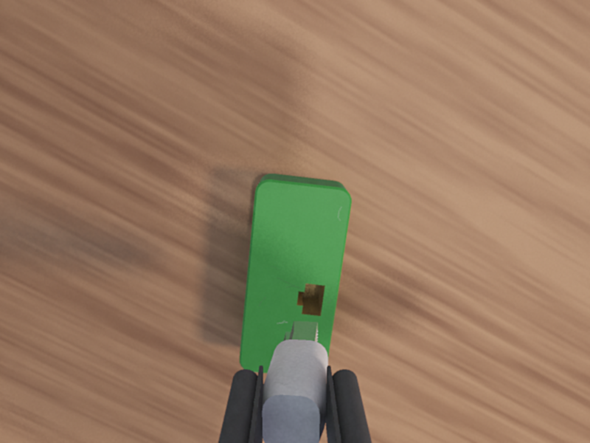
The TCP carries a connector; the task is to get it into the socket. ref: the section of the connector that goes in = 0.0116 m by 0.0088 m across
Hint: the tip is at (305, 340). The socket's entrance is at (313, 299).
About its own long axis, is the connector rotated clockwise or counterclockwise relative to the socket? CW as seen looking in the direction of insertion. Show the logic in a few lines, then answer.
Across its tip, its midline runs from (289, 340) to (321, 341)
Matched to the socket, that would run from (290, 338) to (320, 343)
So it's rolled about 7° counterclockwise
=> counterclockwise

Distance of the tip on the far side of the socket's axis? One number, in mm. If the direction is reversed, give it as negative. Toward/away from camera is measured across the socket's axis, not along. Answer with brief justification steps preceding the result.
Tip at (305, 340), socket at (313, 299)
Gap along the axis ≈ 35.2 mm
Pushed straight in, it lands at (303, 291)
Its miss has a component of 9.6 px toward the camera
Scale that way ≈ 2.57 px/mm
Offset = 9.6 / 2.57 = 3.7 mm
=> -3.7

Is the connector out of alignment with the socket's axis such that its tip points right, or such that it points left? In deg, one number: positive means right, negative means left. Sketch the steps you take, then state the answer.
Tip at (305, 340)
30 mm back along its center line: (294, 402)
If it were straight, that would be at (308, 412)
The difference has a component of 13.4 px left
At about 4.72 px/mm, that's 13.4 / 4.72 = 2.8 mm
Its tail end leans asin(2.8 / 30) = 5° that way, so its tip points right
=> 5

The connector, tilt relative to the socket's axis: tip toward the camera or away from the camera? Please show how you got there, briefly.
If it were straight, the connector would be seen about 29° from end-on
It's seen about 25° from end-on
Its tail end leans 29 - 25 = 4° toward the camera, so its tip points away from the camera
=> away

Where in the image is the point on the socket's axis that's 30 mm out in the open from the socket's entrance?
(317, 342)

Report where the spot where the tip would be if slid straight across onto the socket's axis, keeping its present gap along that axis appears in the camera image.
(318, 351)

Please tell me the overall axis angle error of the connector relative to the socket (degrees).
7 deg
